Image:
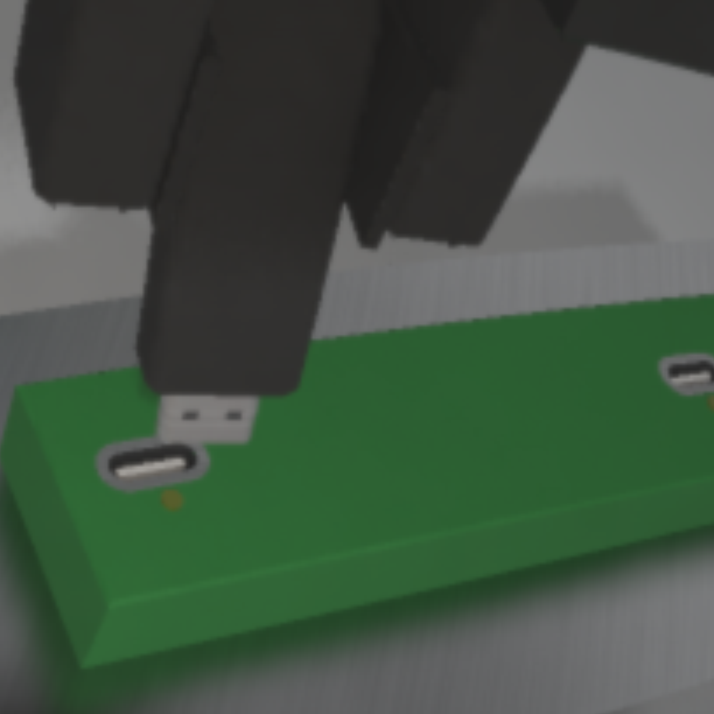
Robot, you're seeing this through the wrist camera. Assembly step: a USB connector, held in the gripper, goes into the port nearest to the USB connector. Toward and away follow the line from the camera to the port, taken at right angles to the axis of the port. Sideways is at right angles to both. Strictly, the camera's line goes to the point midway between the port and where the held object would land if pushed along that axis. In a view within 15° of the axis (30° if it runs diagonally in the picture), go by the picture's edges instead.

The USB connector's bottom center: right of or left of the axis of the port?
right

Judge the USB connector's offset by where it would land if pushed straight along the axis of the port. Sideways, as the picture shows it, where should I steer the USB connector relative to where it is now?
Further left

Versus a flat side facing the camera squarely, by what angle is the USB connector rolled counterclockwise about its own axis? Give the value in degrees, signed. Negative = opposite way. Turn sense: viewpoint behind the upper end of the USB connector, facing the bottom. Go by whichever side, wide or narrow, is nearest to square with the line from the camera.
20

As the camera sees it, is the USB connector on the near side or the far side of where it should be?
the near side

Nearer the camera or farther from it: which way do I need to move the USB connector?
Farther from it.

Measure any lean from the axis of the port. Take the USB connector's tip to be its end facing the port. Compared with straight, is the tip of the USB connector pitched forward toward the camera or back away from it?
The tip is pitched forward toward the camera.

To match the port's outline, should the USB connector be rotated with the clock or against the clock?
against

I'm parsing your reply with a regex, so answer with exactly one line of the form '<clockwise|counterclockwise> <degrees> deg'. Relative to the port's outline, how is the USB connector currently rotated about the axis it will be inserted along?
clockwise 15 deg

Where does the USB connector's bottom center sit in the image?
(202, 434)

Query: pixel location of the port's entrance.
(153, 461)

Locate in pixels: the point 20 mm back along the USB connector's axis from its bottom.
(242, 238)

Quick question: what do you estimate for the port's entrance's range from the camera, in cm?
12.6 cm

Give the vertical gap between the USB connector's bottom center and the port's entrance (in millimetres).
10.0

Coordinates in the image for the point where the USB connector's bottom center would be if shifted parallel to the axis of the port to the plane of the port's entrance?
(172, 501)

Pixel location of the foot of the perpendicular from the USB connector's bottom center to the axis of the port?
(181, 393)
